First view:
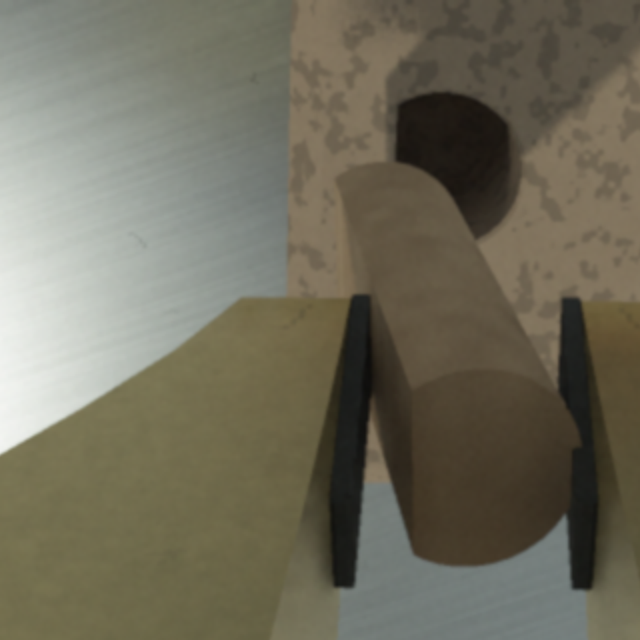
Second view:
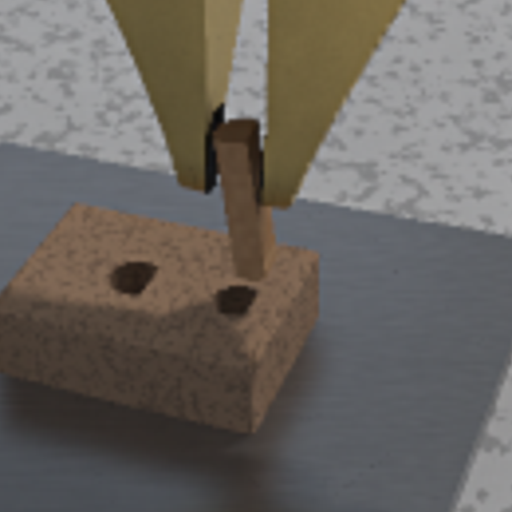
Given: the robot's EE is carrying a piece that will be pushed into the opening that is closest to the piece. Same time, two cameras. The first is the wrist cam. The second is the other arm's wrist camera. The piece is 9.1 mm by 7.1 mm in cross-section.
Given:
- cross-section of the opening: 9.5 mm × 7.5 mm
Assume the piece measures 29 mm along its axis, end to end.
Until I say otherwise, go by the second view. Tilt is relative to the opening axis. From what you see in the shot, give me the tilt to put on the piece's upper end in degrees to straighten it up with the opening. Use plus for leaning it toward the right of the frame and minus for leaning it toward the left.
6°
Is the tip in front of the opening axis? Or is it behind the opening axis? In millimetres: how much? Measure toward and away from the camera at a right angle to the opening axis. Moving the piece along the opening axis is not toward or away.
Behind, 0.5 mm
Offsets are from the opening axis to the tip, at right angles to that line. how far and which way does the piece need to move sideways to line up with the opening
4.0 mm left
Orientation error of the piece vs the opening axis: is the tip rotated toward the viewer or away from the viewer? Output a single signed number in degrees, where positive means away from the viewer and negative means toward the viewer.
-2
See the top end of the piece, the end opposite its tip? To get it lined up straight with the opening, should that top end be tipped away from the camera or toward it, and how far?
Toward the camera, 2 degrees.
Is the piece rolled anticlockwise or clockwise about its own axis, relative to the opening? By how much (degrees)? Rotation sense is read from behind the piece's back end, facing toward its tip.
Anticlockwise, 3 deg
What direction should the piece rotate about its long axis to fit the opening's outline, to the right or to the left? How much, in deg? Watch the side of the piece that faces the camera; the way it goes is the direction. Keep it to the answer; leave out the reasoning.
Left, 3 deg
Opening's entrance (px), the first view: [442, 172]
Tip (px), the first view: [382, 241]
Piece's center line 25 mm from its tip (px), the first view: [459, 431]
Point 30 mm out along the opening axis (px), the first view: [478, 379]
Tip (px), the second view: [258, 266]
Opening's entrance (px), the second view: [237, 299]
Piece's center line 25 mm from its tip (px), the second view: [241, 149]
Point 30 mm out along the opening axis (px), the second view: [234, 162]
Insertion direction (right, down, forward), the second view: [0.03, 0.90, 0.43]
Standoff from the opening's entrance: 7.1 mm
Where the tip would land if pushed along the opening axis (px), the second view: [259, 297]
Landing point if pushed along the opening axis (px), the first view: [379, 201]
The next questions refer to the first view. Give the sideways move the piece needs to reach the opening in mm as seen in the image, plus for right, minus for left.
+3.8 mm
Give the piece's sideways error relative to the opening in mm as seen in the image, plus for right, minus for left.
-3.8 mm
